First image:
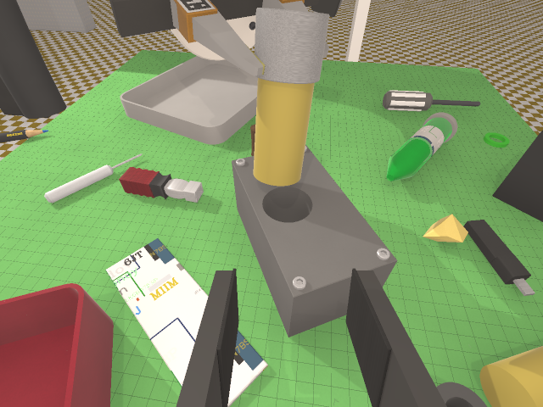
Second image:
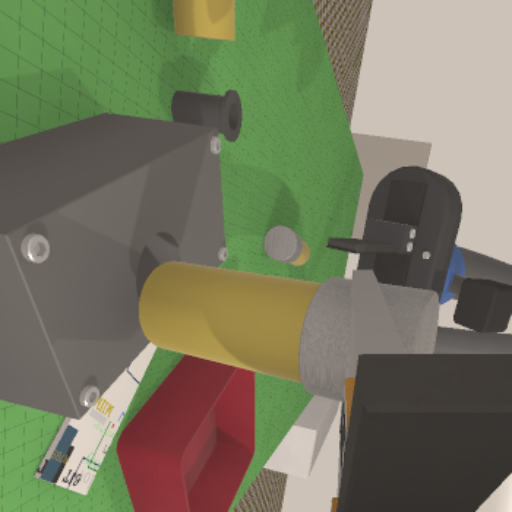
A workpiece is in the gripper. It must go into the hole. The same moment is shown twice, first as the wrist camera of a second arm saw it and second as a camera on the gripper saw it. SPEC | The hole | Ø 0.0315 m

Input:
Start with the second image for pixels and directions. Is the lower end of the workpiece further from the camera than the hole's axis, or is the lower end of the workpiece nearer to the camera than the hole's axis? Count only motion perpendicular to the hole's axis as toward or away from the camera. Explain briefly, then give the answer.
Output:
The second image: tip at [172, 305], hole at [160, 275]
The first image: tip at [277, 174], hole at [287, 203]
Let g be the gap along the axis, d the offset away from the second image's camera, and s the offset downward in the second image
s ≈ 9.8 mm
In the second image it looks 5.1 mm out along the axis: 0.87 g + 0.49 d - 0.02 s = 5.1
In the first image it looks 18.0 mm out along the axis: 0.7 g - 0.71 d + 0.12 s = 18.0
Solving: g = 12.5 mm, d = -11.4 mm
So: nearer
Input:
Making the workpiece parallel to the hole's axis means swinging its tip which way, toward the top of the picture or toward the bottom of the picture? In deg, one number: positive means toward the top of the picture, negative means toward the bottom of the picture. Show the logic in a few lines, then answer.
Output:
Tip at [172, 305]
50 mm back along its center line: [302, 331]
If it were straight, that would be at [313, 334]
The difference has a component of 1.8 px toward the top of the picture
At about 3.2 px/mm, that's 1.8 / 3.2 = 0.6 mm
Its rear end leans asin(0.6 / 50) = 1° that way, so its tip points toward the bottom of the picture
So: 1
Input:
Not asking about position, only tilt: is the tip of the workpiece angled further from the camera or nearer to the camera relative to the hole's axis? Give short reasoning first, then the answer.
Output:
If it were straight, the workpiece would be seen about 63° from end-on
It's seen about 49° from end-on
Its rear end leans 63 - 49 = 14° nearer to the camera, so its tip points further from the camera
So: further
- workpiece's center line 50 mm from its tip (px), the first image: [285, 91]
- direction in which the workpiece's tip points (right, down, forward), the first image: [-0.08, 0.84, 0.54]
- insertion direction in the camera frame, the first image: [0.00, 0.70, 0.72]
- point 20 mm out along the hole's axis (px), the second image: [211, 285]
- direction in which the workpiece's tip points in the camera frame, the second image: [-0.90, -0.20, 0.38]
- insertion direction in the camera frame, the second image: [-0.97, -0.21, 0.15]
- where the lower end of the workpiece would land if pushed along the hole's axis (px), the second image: [139, 298]
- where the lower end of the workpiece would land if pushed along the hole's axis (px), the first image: [276, 188]
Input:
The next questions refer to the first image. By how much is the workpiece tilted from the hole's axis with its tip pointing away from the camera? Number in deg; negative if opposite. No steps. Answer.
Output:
-13
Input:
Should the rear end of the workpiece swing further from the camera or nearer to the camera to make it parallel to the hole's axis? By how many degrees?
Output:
nearer, 13°
